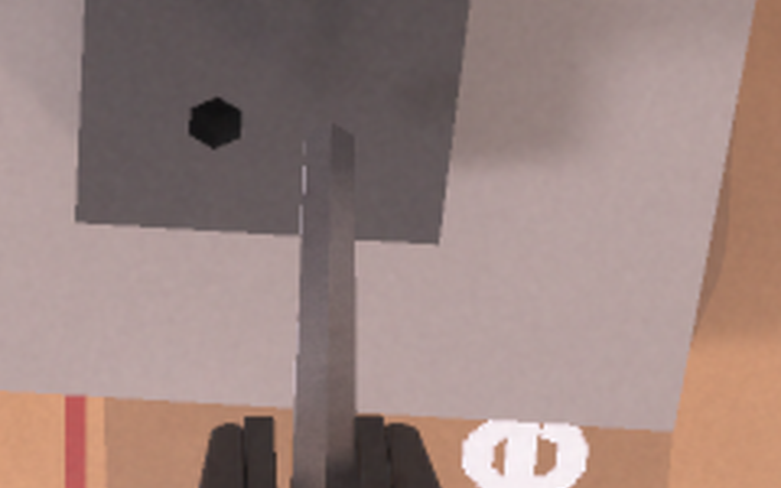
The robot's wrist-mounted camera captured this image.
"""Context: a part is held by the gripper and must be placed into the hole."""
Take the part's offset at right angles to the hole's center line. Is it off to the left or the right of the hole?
right
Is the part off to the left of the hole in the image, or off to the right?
It's off to the right.
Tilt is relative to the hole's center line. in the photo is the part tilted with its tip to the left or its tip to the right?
right
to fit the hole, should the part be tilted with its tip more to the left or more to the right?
left
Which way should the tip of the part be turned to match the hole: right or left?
Left
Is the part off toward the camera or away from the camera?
toward the camera
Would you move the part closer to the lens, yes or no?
No
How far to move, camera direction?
1 mm away from the camera.
